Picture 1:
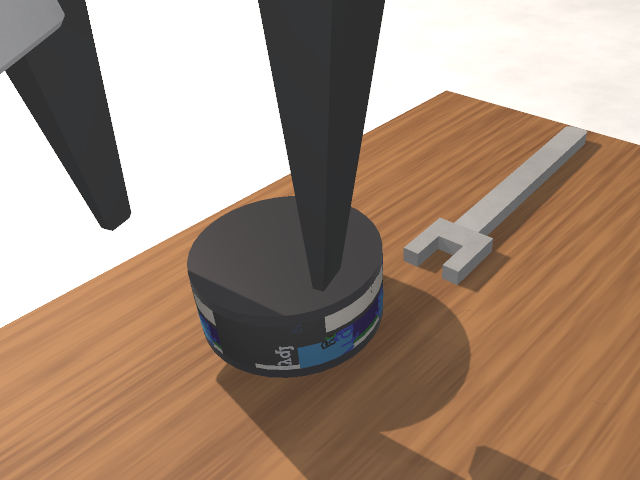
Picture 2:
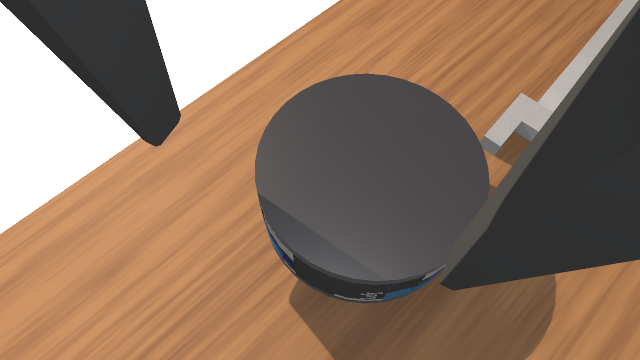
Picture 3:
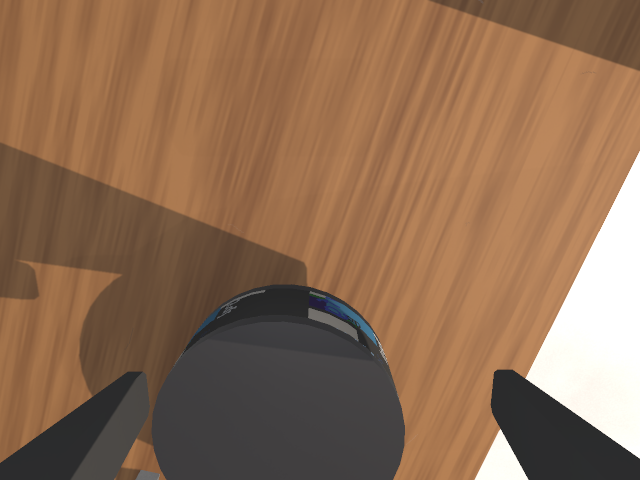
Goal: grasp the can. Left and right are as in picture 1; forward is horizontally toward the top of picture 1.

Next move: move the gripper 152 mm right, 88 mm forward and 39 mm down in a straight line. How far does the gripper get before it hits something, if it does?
About 74 mm
